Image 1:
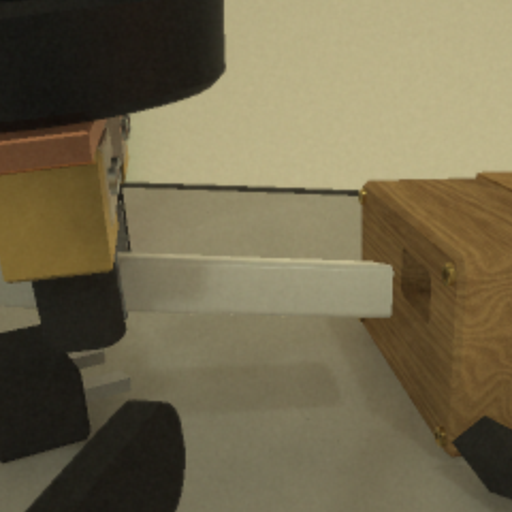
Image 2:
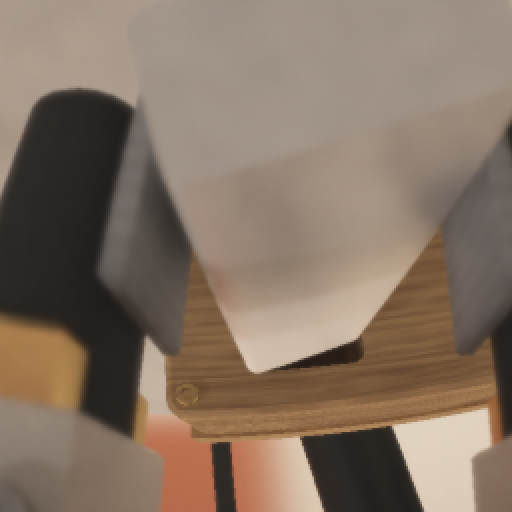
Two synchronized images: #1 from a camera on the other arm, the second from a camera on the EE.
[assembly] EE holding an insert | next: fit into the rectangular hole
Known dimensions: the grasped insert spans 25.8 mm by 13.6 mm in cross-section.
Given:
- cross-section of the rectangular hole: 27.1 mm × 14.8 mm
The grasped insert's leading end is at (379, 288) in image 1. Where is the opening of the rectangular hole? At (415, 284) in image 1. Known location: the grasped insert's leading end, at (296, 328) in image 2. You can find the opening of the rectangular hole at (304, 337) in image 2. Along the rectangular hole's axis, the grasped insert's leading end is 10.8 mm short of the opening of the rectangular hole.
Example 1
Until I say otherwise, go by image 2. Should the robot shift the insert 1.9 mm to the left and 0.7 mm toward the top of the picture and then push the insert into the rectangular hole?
Not yet. That move goes the wrong way. Swing the insert's back end 4.9° toward the top of the picture, pivoting on its tip. Roll it 14.1° clockwise, as seen from its back end. Move the insert 1.9 mm to the right and 0.7 mm toward the top of the picture. Then guide it straight in.
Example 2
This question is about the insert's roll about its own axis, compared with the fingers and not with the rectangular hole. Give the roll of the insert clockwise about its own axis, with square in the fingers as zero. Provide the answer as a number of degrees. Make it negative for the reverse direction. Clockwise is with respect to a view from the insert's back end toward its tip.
-20.4
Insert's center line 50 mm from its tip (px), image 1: (193, 283)
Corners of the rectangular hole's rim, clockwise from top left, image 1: (402, 246), (431, 274), (429, 327), (400, 293)
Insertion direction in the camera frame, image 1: [0.94, -0.04, 0.33]
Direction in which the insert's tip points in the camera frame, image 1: [0.94, 0.04, 0.34]
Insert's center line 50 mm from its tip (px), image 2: (306, 265)
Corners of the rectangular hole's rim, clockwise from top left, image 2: (245, 313), (356, 303), (365, 361), (249, 372)
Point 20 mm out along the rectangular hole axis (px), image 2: (306, 314)
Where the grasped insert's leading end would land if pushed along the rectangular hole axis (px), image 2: (296, 340)
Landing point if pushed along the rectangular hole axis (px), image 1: (417, 285)
